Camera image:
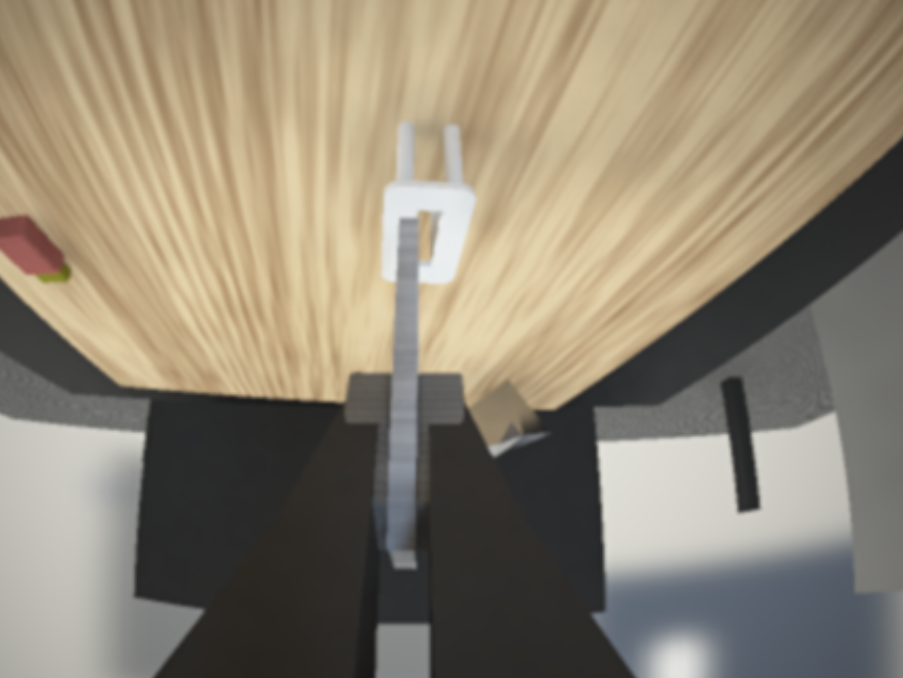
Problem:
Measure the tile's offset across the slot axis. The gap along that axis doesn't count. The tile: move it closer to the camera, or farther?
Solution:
Farther
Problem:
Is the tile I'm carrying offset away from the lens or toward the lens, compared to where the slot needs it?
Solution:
It's offset toward the lens.
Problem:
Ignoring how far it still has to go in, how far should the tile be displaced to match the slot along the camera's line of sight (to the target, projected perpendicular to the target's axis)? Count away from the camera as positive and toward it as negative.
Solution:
+22.7 mm
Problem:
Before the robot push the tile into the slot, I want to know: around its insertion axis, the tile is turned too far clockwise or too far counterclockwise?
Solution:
Too far counterclockwise
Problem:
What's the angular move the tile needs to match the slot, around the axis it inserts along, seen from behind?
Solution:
5 degrees clockwise
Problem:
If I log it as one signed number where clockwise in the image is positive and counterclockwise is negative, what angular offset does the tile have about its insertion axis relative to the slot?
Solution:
-5°
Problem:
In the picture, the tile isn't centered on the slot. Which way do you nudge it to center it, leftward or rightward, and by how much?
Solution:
Rightward, 4.2 mm
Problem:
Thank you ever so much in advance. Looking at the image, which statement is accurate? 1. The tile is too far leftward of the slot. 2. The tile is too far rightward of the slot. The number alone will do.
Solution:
1
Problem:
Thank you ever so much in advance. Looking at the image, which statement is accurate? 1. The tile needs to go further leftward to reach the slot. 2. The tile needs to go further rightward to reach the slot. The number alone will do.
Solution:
2
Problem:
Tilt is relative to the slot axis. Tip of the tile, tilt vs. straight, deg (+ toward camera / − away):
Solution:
-9°
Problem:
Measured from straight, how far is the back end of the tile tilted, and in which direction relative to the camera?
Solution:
9°, toward the camera
